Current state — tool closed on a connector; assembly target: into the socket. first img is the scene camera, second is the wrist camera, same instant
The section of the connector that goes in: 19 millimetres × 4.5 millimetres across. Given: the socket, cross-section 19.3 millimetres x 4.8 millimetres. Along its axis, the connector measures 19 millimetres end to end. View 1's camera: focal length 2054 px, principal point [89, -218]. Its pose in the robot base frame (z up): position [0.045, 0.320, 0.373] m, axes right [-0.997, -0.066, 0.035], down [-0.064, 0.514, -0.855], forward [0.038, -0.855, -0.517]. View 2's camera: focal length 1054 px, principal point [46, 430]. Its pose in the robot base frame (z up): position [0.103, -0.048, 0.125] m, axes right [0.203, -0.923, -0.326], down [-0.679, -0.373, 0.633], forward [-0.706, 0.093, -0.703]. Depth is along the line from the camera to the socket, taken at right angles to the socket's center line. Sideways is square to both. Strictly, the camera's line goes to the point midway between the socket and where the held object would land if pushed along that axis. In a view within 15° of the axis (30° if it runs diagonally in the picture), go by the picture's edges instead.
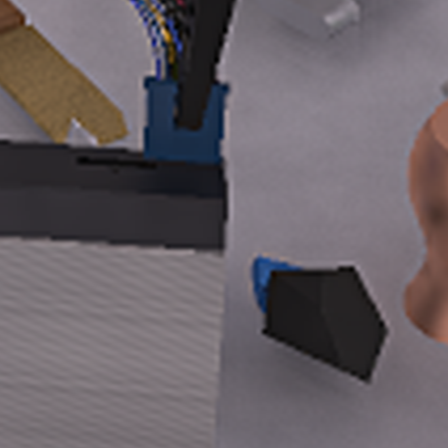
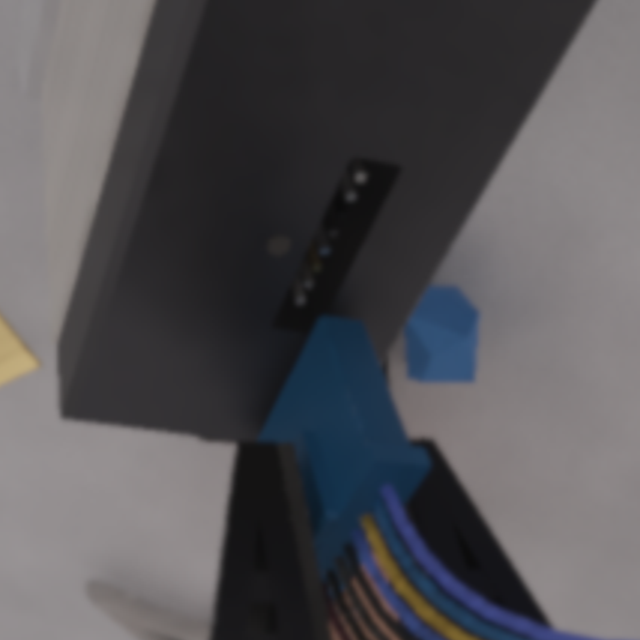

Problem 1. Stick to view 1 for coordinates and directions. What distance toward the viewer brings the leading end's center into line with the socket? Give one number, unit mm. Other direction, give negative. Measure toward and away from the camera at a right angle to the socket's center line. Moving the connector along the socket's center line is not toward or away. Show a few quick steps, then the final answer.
View 1: leading end at [182, 158], socket at [116, 162]
View 2: leading end at [304, 387], socket at [332, 252]
Let g be the gap along the axis, d the offset away from view 1's camera, and s the offset to the right in view 1
s ≈ 15.7 mm
In view 1 it looks 2.0 mm out along the axis: 0.93 g + 0.35 d - 0.01 s = 2.0
In view 2 it looks -6.8 mm across the axis (right is positive): 0.79 d - 0.61 s = -6.8
Solving: g = 1.0 mm, d = 3.5 mm
So: 3.5
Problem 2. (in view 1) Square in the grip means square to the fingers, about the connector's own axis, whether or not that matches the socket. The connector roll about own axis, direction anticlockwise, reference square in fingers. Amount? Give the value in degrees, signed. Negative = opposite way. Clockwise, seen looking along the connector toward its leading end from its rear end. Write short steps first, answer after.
Across its leading end, its midline runs from [142, 155] to [221, 161]
Square in the fingers, that would run from [143, 158] to [219, 158]
So it's rolled about 13° clockwise
So: -13
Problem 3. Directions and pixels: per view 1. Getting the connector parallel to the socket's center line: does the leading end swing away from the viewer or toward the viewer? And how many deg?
away, 2°
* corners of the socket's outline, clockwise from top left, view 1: [77, 156], [156, 162], [156, 169], [76, 163]
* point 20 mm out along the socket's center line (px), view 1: [121, 83]
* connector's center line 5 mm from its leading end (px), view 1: [183, 138]
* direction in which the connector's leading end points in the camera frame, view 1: [-0.06, 0.99, 0.15]
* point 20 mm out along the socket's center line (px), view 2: [386, 408]
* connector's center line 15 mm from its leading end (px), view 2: [340, 501]
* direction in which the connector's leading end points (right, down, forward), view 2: [-0.05, -0.73, 0.69]
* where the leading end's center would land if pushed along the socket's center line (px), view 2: [302, 380]
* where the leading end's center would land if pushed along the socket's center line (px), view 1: [181, 162]
